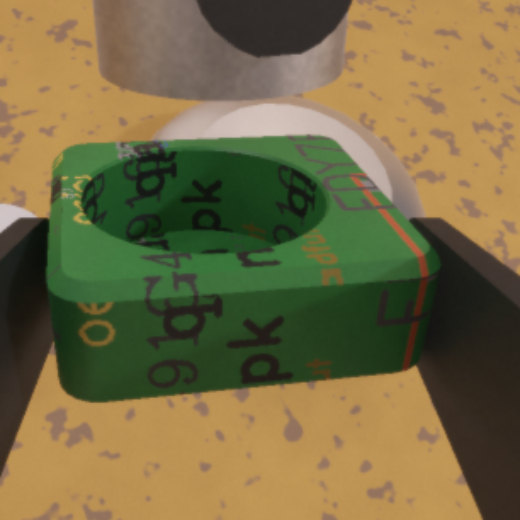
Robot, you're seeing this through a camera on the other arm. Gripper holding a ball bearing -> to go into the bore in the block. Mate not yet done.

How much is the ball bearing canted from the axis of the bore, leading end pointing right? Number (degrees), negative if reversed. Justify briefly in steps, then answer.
Leading end at (220, 64)
10 mm back along its center line: (220, 1)
If it were straight, that would be at (222, 1)
The difference has a component of 1.9 px left
At about 6.28 px/mm, that's 1.9 / 6.28 = 0.3 mm
Its tail end leans asin(0.3 / 10) = 2° that way, so its leading end points right
Answer: 2
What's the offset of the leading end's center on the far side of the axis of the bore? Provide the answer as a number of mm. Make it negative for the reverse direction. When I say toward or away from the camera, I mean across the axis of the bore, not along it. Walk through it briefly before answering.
Leading end at (220, 64), bore at (204, 192)
Gap along the axis ≈ 18.2 mm
Pushed straight in, it lands at (218, 166)
Its miss has a component of 25.4 px away from the camera
Scale that way ≈ 2.32 px/mm
Offset = 25.4 / 2.32 = 10.9 mm
Answer: 10.9
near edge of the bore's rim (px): (201, 251)
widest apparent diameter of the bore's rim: 246 px
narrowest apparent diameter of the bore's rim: 104 px
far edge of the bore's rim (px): (206, 147)
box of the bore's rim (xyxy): [81, 147, 326, 252]
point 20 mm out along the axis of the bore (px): (206, 71)
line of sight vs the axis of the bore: 65°
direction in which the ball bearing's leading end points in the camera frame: [0.00, 0.85, 0.52]
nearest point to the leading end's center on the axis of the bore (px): (206, 83)
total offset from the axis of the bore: 11.2 mm
